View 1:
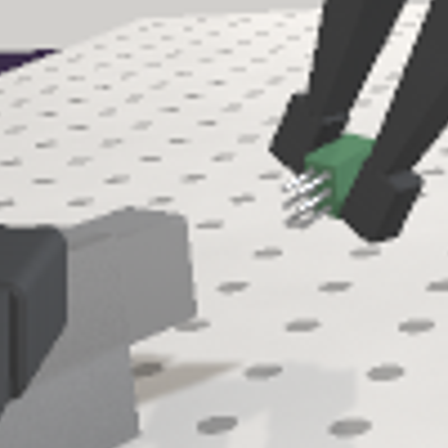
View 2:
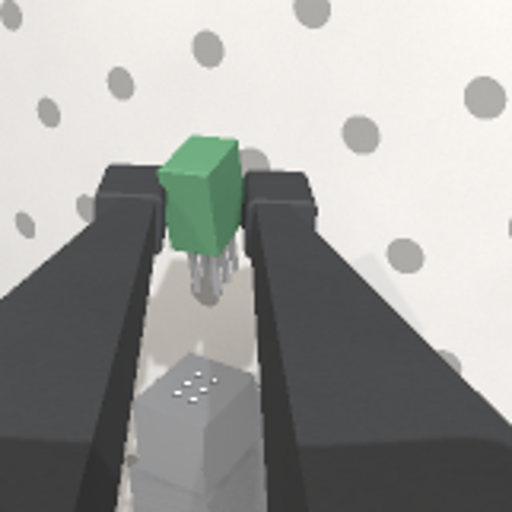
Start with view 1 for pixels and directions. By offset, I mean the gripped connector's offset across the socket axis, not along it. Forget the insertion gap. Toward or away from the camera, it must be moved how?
Away from the camera
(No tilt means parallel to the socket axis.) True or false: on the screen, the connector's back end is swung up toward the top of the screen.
True
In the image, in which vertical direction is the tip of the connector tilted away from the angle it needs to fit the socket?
Down
